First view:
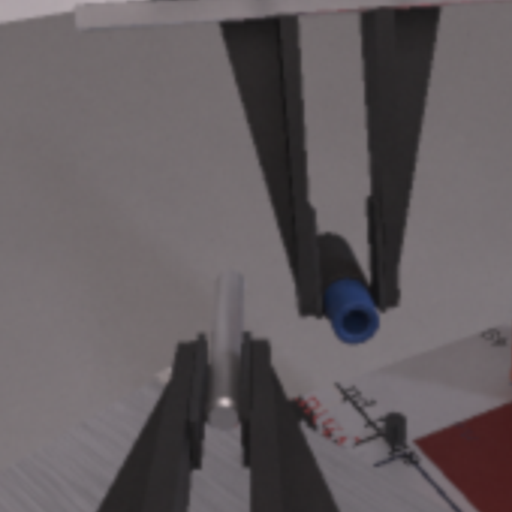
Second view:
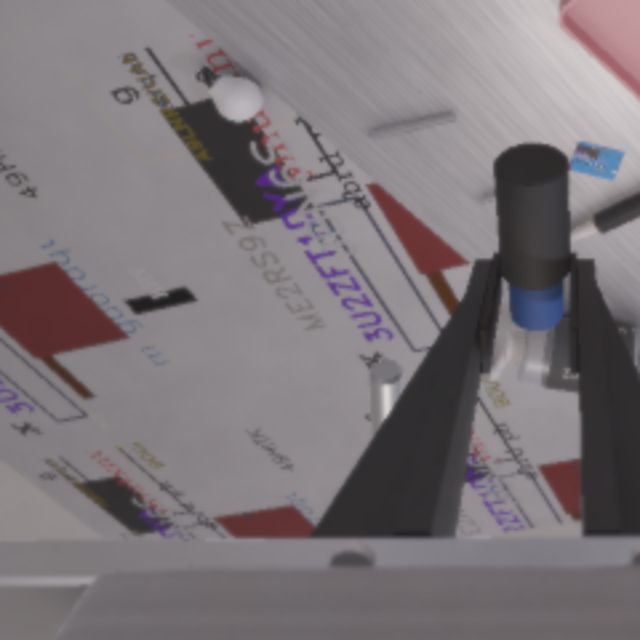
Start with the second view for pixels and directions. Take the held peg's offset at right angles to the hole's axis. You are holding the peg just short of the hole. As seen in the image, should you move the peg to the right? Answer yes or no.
Yes
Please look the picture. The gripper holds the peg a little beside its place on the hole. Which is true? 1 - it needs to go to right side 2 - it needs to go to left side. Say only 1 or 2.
1
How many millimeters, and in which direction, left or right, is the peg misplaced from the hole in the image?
33.1 mm, left
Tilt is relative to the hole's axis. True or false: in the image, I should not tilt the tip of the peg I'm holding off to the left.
False
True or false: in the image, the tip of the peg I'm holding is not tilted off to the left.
True
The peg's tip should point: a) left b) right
a
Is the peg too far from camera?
No
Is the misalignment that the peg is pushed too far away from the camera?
No
